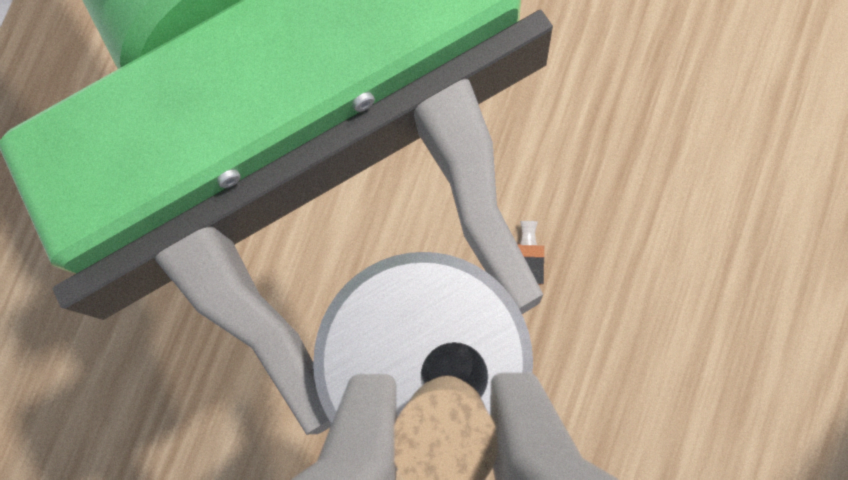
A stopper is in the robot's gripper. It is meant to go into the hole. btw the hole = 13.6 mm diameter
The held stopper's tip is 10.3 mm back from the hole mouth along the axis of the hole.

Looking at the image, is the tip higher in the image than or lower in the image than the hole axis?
lower

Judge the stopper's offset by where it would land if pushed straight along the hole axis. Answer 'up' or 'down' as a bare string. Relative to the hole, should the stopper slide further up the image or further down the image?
up

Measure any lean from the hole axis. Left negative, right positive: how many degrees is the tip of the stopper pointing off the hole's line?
3°

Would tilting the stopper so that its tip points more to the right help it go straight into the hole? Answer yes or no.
no

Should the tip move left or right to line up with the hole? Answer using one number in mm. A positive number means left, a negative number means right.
-1.8
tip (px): (447, 402)
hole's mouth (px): (454, 376)
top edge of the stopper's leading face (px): (447, 376)
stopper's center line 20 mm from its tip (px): (446, 417)
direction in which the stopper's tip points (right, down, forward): [0.05, 0.09, 0.99]
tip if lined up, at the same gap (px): (457, 380)
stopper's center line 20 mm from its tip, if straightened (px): (451, 417)
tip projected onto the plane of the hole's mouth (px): (445, 396)
